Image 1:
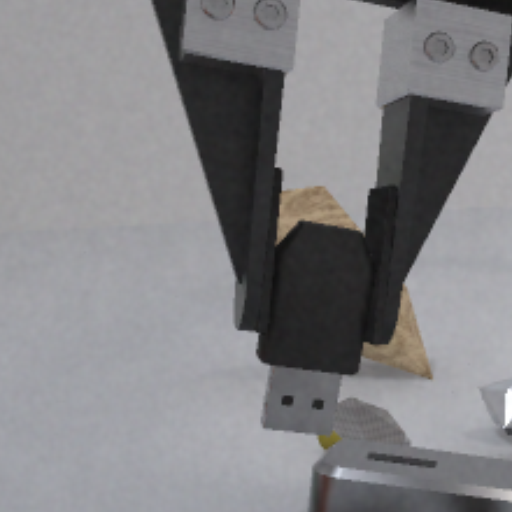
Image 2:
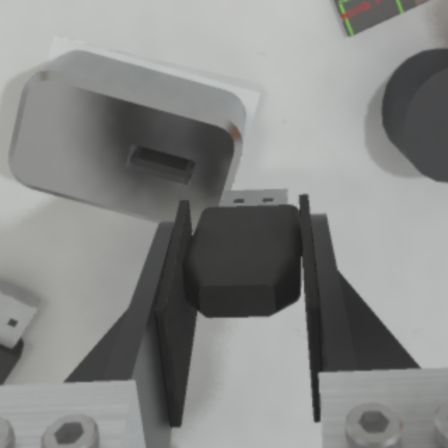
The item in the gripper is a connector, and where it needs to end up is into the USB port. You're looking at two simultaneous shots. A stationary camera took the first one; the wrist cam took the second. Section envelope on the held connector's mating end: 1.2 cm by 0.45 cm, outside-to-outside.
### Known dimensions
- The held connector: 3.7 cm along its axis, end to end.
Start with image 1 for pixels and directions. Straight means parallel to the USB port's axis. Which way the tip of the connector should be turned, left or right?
It should be turned to the right.
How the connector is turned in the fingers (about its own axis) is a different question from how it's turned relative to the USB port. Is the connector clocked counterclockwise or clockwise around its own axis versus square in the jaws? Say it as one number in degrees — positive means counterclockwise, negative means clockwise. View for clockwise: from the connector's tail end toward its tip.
0
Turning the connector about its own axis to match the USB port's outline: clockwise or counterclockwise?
clockwise
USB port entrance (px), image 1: (401, 460)
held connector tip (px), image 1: (295, 429)
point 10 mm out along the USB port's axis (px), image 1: (408, 406)
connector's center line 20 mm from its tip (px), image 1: (314, 322)
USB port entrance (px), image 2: (160, 164)
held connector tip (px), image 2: (256, 200)
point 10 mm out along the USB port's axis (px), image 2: (152, 184)
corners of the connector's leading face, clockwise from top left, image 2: (224, 190), (287, 188), (289, 210), (225, 212)
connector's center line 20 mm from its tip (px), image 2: (247, 246)
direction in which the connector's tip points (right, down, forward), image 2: [0.08, -0.20, 0.98]
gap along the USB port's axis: 2.8 mm
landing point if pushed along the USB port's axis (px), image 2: (256, 194)
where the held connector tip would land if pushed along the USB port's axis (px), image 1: (294, 444)
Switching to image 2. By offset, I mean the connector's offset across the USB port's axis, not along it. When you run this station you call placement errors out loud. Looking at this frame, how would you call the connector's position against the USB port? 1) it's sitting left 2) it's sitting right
2
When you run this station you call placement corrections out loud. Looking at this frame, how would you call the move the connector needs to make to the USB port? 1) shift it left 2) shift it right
1
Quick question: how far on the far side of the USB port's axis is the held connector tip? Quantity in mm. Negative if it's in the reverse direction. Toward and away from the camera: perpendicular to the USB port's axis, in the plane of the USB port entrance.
1.8
